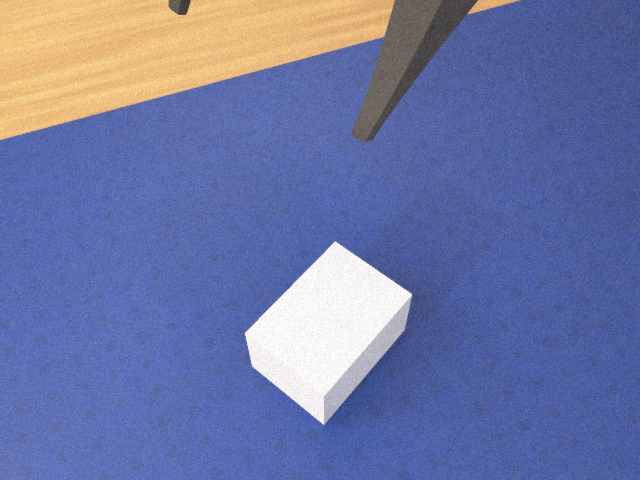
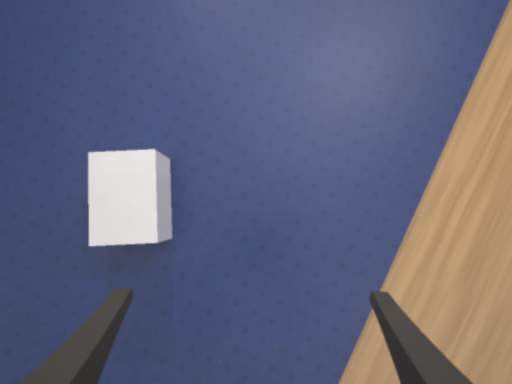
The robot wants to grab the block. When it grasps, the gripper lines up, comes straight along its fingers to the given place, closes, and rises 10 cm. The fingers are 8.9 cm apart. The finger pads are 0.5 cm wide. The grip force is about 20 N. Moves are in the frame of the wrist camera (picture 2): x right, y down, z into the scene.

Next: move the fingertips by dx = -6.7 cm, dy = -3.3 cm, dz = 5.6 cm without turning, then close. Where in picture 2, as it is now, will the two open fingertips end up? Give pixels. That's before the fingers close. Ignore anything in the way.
[53, 199] and [212, 201]

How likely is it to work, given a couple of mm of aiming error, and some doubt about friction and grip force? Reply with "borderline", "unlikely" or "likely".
likely

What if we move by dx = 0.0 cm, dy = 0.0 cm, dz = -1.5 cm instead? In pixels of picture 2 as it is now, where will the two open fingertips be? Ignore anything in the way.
[112, 306] and [386, 310]

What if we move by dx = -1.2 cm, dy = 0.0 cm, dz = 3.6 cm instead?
[138, 267] and [318, 270]

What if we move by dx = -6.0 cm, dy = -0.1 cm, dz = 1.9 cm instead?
[12, 275] and [216, 277]

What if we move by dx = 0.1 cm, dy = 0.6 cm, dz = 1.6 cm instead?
[150, 294] and [358, 297]

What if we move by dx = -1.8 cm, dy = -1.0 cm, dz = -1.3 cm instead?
[60, 273] and [329, 277]

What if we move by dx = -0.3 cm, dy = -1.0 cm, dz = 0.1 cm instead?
[124, 264] and [360, 267]

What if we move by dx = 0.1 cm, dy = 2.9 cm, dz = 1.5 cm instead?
[150, 348] and [359, 350]
